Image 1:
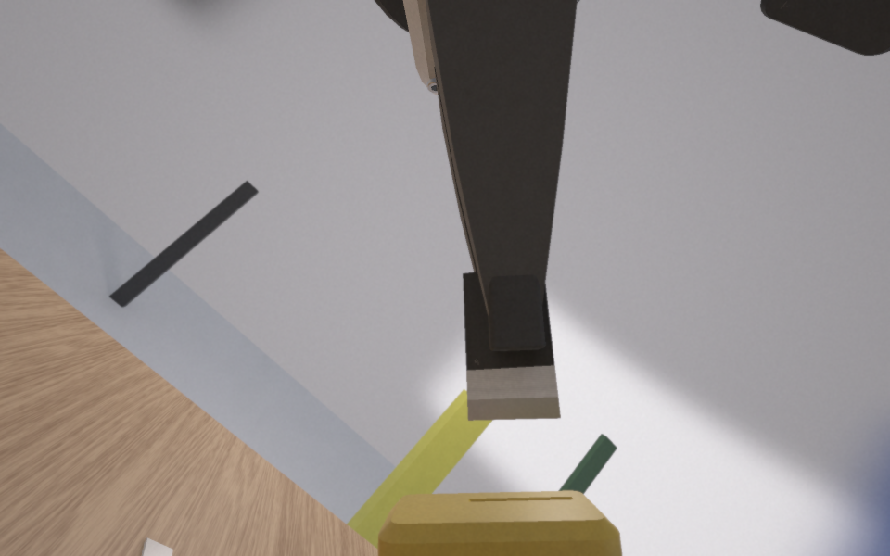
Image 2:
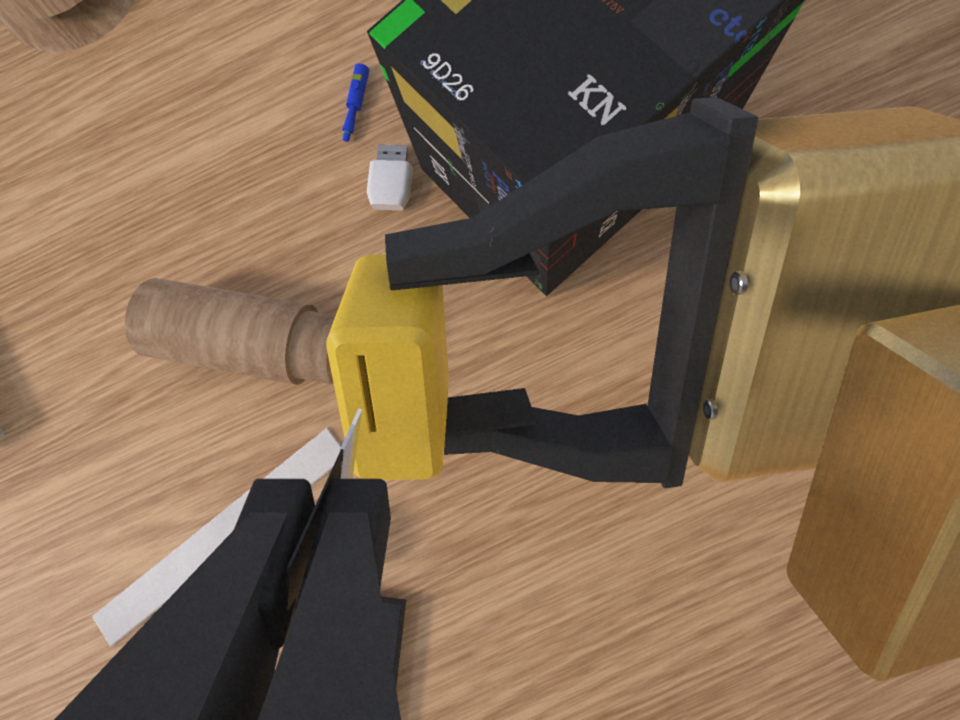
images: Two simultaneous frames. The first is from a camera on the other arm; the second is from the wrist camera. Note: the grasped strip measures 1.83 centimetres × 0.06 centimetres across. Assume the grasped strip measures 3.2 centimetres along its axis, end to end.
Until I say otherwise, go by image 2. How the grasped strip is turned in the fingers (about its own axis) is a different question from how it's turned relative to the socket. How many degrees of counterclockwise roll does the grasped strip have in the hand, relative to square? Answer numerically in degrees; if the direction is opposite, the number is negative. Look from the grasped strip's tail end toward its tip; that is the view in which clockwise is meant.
-12

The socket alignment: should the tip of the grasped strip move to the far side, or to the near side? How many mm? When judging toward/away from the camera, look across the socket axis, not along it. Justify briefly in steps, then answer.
Image 2: tip at (355, 447), socket at (367, 396)
Image 1: tip at (513, 419), socket at (520, 499)
Let g be the gap along the axis, d the offset away from image 2's camera, and s the offset to the right in image 2
s ≈ 0.0 mm
In image 2 it looks 9.3 mm out along the axis: 0.63 g + 0.78 d = 9.3
In image 1 it looks 13.8 mm out along the axis: 0.96 g + 0.05 d - 0.27 s = 13.8
Solving: g = 14.4 mm, d = 0.3 mm
Answer: 0.3 mm to the near side

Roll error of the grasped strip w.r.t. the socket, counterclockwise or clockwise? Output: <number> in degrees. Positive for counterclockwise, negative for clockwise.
-14

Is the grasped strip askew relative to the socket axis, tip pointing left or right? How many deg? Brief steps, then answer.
Tip at (355, 447)
30 mm back along its center line: (292, 594)
If it were straight, that would be at (319, 596)
The difference has a component of 26.8 px left
At about 7.4 px/mm, that's 26.8 / 7.4 = 3.6 mm
Its tail end leans asin(3.6 / 30) = 7° that way, so its tip points right
Answer: 7 degrees right
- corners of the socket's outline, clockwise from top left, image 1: (470, 499), (570, 496), (572, 499), (470, 501)
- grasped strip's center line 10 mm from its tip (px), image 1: (509, 368)
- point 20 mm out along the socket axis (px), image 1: (512, 389)
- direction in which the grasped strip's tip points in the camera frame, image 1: [0.02, 0.94, -0.35]
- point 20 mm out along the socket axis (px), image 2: (349, 469)
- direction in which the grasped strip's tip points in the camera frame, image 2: [0.12, -0.56, 0.82]
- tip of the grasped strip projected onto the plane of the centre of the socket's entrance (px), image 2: (367, 397)
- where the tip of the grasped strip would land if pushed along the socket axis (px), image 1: (518, 499)
